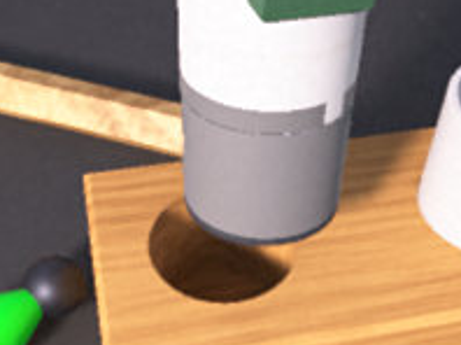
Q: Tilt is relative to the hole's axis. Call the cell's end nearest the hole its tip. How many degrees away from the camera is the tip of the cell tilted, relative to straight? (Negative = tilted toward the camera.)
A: -8.7°

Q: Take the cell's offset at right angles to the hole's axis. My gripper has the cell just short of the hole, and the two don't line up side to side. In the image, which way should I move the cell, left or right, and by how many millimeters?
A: Left, 6.2 mm

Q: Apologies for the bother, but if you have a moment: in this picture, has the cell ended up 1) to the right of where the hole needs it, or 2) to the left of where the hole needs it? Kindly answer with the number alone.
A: 1

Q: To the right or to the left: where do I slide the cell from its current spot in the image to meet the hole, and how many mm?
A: To the left, 6.2 mm

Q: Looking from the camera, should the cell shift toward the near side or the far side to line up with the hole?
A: Near side
